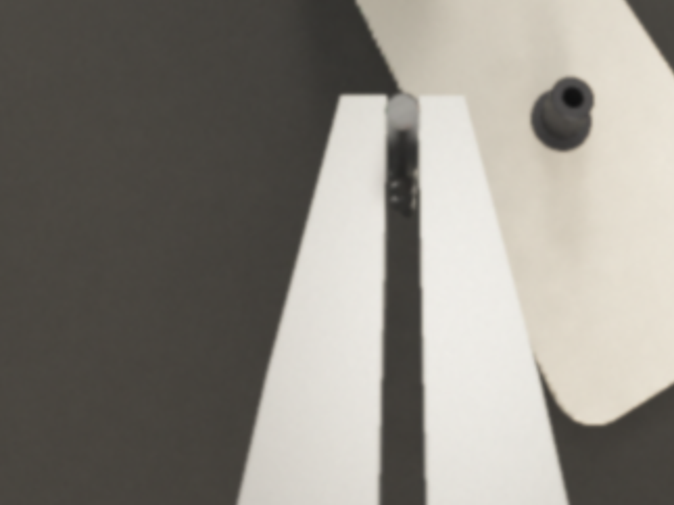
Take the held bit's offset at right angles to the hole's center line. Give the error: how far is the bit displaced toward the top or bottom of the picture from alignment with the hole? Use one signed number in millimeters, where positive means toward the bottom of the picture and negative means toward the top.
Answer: +22.8 mm
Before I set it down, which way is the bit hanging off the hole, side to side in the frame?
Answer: Left
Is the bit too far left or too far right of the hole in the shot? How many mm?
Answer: Left, 32.0 mm
